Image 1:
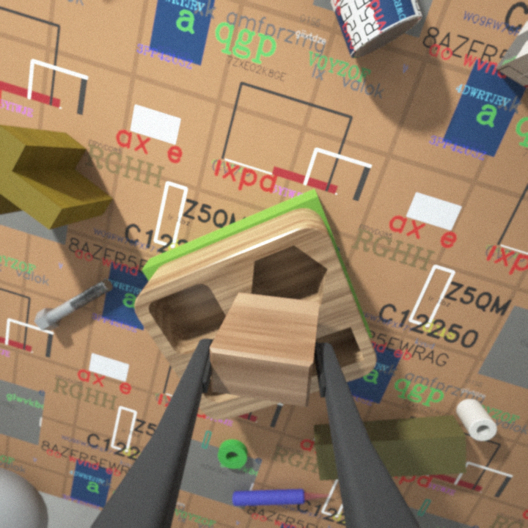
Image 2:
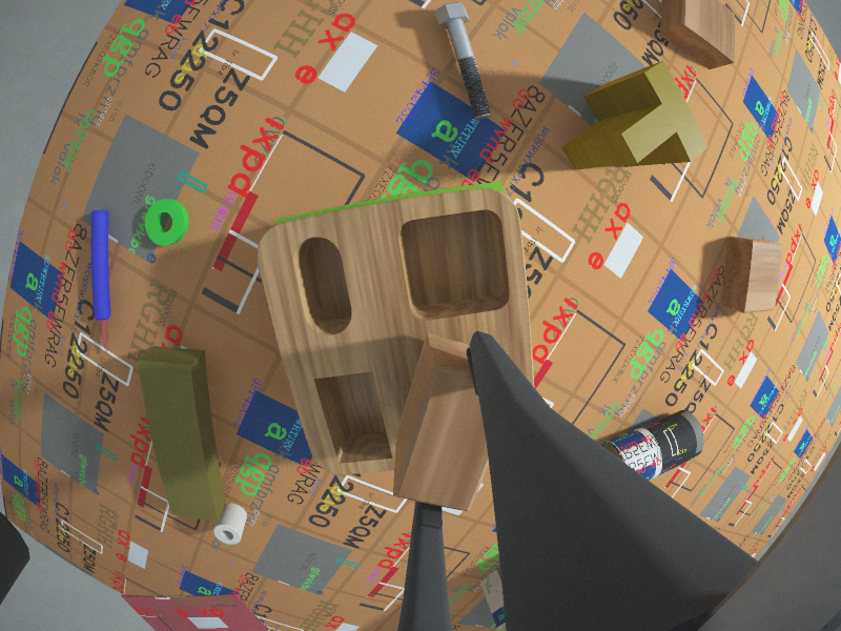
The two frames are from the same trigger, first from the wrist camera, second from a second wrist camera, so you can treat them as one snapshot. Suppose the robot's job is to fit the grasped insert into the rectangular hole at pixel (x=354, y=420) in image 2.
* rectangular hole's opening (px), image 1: [321, 355]
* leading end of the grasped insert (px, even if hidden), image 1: [277, 315]
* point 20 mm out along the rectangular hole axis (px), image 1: [326, 382]
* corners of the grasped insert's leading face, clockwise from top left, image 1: [241, 293], [316, 302], [313, 336], [241, 327]
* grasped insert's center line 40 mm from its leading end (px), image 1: [261, 370]
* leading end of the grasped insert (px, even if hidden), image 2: [440, 391]
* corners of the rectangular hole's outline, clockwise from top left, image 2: [314, 379], [372, 371], [392, 458], [339, 463]
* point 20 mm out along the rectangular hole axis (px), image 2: [346, 450]
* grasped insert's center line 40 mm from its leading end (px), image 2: [451, 438]
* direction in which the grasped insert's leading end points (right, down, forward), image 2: [-0.05, -0.13, 0.99]
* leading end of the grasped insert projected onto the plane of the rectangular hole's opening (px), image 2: [439, 385]
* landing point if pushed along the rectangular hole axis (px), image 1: [277, 310]
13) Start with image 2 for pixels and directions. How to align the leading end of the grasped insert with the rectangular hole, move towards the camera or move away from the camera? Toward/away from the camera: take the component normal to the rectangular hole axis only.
away
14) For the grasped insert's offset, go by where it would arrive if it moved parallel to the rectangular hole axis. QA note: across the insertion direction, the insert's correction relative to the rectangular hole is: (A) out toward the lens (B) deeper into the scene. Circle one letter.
B
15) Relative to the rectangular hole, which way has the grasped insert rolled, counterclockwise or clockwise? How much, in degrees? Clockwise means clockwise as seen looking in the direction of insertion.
clockwise, 26°
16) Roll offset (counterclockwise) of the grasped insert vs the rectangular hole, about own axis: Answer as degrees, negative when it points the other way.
-26
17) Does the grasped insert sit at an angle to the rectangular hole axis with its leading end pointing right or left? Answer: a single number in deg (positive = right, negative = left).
-1
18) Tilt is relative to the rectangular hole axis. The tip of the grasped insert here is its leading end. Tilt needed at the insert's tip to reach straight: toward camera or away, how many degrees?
Toward, 9°
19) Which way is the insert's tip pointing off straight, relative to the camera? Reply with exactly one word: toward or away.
away
